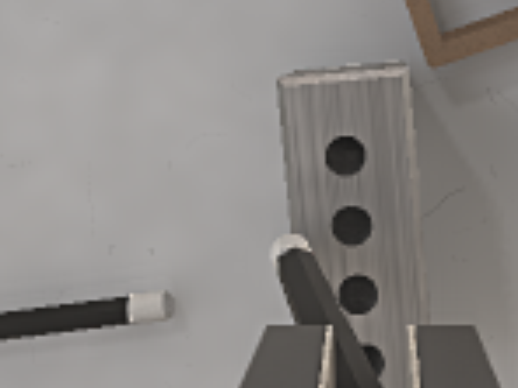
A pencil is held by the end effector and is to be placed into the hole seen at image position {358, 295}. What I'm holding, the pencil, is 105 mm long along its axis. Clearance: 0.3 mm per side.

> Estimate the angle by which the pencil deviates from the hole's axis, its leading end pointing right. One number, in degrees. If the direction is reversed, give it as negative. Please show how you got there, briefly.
Leading end at (290, 251)
50 mm back along its center line: (326, 336)
If it were straight, that would be at (259, 327)
The difference has a component of 66.6 px right
At about 7.02 px/mm, that's 66.6 / 7.02 = 9.5 mm
Its back end leans asin(9.5 / 50) = 11° that way, so its leading end points left
So: -11
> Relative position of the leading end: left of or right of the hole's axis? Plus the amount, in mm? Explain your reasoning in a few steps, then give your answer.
Leading end at (290, 251), hole at (358, 295)
Gap along the axis ≈ 6.9 mm
Pushed straight in, it lands at (293, 244)
Its miss has a component of 64.7 px left
Scale that way ≈ 5.02 px/mm
Offset = 64.7 / 5.02 = 12.9 mm
So: 12.9 mm left
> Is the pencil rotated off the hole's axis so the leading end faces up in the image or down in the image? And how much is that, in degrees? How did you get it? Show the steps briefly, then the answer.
Leading end at (290, 251)
50 mm back along its center line: (326, 336)
If it were straight, that would be at (259, 327)
The difference has a component of 11.2 px down in the image
At about 6.87 px/mm, that's 11.2 / 6.87 = 1.6 mm
Its back end leans asin(1.6 / 50) = 2° that way, so its leading end points up in the image
So: 2° up
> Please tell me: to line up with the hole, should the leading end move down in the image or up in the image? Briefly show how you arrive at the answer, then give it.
Leading end at (290, 251), hole at (358, 295)
Gap along the axis ≈ 6.9 mm
Pushed straight in, it lands at (293, 244)
Its miss has a component of 50.7 px up in the image
Scale that way ≈ 4.94 px/mm
Offset = 50.7 / 4.94 = 10.3 mm
So: Down
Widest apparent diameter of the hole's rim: 41 px
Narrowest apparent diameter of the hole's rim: 40 px
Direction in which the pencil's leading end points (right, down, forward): [-0.19, -0.10, 0.98]
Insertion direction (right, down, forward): [0.00, -0.07, 1.00]
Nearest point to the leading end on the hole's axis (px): (357, 304)
